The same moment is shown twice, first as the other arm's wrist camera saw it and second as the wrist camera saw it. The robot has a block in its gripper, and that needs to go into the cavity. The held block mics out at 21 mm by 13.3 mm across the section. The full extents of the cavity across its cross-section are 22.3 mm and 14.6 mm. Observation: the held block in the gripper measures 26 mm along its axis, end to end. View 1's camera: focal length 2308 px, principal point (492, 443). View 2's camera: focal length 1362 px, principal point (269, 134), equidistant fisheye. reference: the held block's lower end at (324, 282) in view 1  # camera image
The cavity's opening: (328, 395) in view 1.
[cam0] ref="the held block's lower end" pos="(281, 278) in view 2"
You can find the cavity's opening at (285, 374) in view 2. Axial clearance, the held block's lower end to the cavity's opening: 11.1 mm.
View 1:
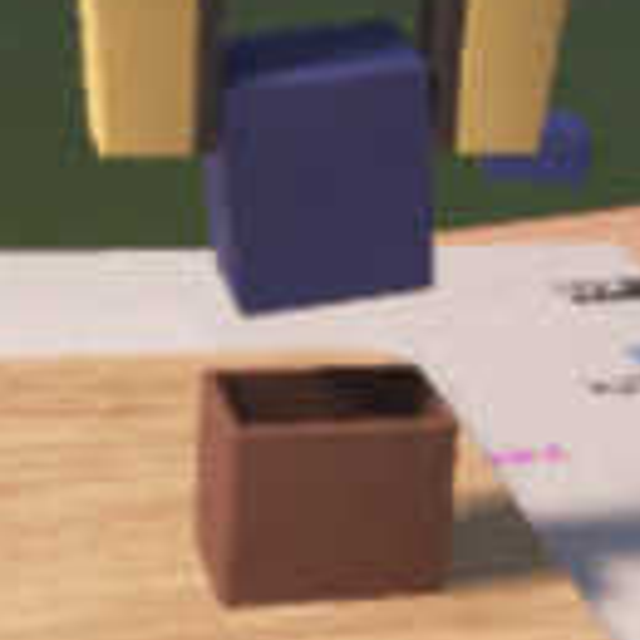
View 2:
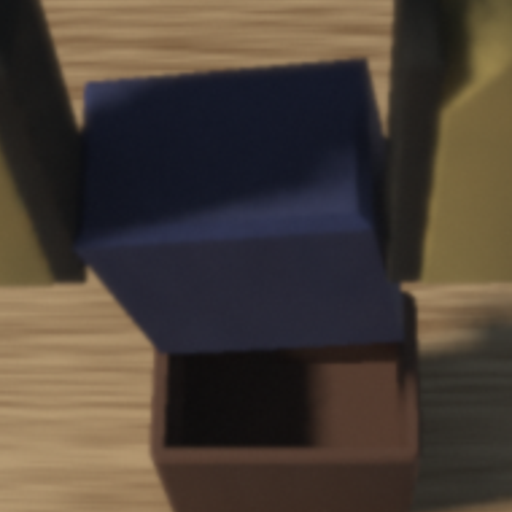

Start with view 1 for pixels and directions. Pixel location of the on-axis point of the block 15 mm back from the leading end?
(316, 152)

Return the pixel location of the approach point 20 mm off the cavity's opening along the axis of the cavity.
(339, 217)

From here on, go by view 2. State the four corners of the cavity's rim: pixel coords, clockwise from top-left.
(169, 303), (402, 301), (407, 447), (163, 448)

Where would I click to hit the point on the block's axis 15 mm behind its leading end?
(249, 210)

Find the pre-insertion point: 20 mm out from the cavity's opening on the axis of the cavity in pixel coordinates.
(277, 282)

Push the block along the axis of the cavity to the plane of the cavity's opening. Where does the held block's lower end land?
(285, 329)

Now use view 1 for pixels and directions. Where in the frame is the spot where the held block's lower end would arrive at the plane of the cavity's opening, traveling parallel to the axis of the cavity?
(318, 378)

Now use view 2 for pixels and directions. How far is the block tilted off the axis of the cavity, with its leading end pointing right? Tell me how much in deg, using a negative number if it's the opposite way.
8

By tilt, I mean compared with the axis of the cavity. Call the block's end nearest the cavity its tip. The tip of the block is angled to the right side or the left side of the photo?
It is angled to the right side.

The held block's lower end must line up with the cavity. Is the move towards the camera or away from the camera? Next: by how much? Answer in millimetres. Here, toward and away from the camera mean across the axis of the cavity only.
4.6 mm towards

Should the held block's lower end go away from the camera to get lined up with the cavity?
No

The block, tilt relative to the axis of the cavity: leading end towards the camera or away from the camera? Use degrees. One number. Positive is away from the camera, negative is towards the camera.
4
